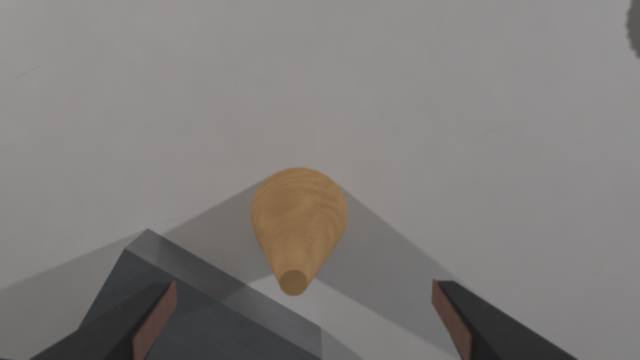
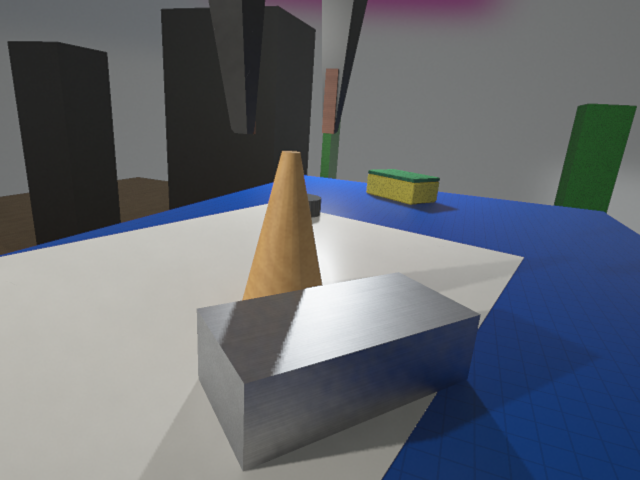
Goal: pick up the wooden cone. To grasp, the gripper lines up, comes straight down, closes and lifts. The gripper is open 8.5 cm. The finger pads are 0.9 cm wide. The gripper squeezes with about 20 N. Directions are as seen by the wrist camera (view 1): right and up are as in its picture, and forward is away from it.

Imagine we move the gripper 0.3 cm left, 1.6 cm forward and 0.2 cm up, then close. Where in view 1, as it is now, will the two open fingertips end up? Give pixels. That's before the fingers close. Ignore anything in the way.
(181, 277) and (414, 275)

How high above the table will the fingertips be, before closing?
8.7 cm

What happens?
It's held firmly, and lifts cleanly.

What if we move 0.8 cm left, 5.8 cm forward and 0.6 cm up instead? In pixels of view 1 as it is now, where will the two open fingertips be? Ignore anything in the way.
(197, 249) and (385, 248)

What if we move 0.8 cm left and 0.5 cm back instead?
(145, 296) and (409, 294)

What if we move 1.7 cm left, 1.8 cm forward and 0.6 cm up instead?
(145, 265) and (376, 263)

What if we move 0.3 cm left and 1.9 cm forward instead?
(184, 280) and (412, 279)

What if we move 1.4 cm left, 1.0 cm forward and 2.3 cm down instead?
(145, 351) and (386, 349)

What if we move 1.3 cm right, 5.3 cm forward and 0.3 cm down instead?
(240, 271) and (432, 270)

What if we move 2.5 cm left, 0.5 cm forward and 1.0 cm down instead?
(107, 319) and (356, 317)
